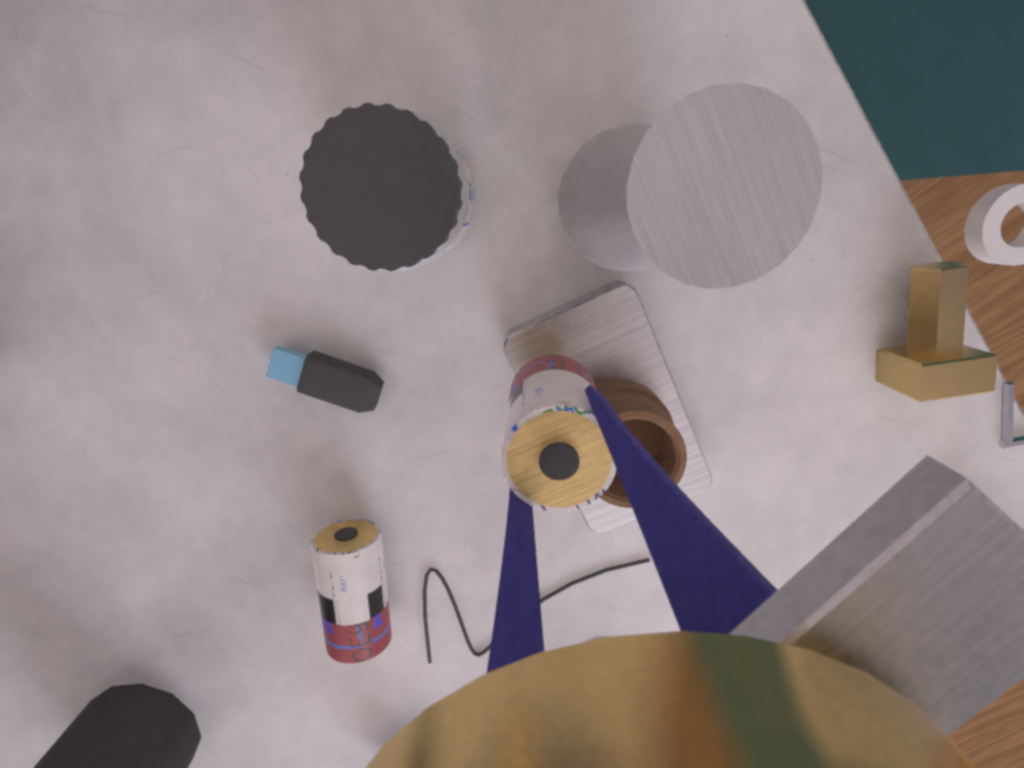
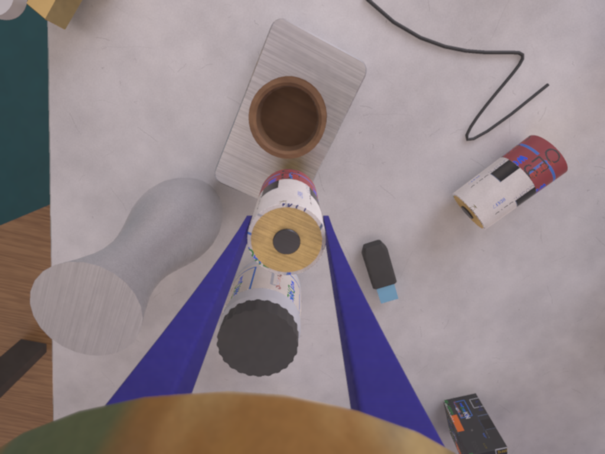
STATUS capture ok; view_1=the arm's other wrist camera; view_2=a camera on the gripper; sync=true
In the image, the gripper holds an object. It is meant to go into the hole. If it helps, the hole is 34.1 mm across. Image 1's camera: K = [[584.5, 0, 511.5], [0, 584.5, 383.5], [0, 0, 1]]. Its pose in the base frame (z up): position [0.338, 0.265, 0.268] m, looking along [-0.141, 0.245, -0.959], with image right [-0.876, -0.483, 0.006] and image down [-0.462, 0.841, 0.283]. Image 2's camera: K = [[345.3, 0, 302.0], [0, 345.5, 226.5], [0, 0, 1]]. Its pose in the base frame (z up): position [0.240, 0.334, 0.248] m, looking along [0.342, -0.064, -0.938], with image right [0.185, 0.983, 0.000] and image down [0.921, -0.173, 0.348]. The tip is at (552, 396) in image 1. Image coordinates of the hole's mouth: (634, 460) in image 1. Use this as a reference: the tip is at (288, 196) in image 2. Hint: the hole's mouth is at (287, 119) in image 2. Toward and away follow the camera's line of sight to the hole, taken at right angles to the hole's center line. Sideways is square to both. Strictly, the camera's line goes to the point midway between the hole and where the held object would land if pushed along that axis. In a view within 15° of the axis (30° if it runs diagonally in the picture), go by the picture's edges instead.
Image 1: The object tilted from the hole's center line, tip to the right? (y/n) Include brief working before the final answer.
Tip at (552, 396)
50 mm back along its center line: (557, 445)
If it were straight, that would be at (564, 446)
The difference has a component of 6.4 px to the left
At about 3.32 px/mm, that's 6.4 / 3.32 = 1.9 mm
Its back end leans asin(1.9 / 50) = 2° that way, so its tip points to the right
Answer: yes

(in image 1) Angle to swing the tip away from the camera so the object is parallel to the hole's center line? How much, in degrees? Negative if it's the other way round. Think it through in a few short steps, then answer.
If it were straight, the object would be seen about 18° from end-on
It's seen about 17° from end-on
Its back end leans 18 - 17 = 1° nearer to the camera, so its tip points further from the camera
Answer: -1

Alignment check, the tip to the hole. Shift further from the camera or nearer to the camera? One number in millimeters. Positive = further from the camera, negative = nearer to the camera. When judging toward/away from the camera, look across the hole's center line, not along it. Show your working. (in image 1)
Tip at (552, 396), hole at (634, 460)
Gap along the axis ≈ 0.8 mm
Pushed straight in, it lands at (552, 395)
Its miss has a component of 89.8 px nearer to the camera
Scale that way ≈ 2.38 px/mm
Offset = 89.8 / 2.38 = 37.7 mm
Answer: 37.7
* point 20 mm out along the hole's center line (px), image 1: (645, 483)
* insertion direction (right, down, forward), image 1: [-0.01, -0.28, 0.96]
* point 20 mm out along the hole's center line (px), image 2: (285, 121)
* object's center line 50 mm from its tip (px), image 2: (287, 230)
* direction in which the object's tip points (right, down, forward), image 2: [-0.02, -0.38, 0.92]
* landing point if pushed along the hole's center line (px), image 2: (288, 196)

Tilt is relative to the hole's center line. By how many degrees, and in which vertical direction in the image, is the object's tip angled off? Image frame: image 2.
2° up

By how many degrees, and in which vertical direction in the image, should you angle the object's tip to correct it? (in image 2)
2° down
